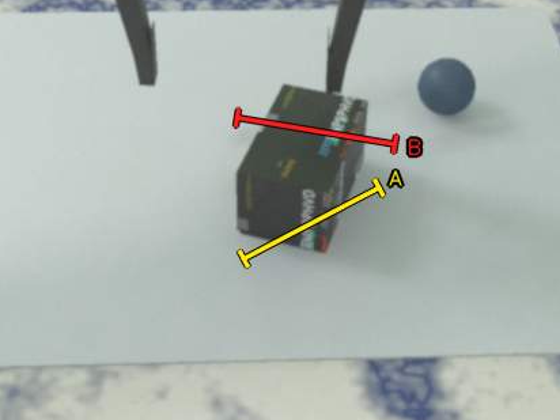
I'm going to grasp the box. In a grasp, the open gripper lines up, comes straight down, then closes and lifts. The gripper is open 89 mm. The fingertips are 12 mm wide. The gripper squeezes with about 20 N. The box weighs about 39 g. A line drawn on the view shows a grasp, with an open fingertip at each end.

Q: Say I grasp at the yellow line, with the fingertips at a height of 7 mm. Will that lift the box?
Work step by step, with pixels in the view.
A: Open fingertips: [243, 258] and [379, 187]
Way in: clear.
The fingers overlap it by 34 mm from their tips.
They meet a corner or a slope.
That's too steep for friction to hold.
Answer: No
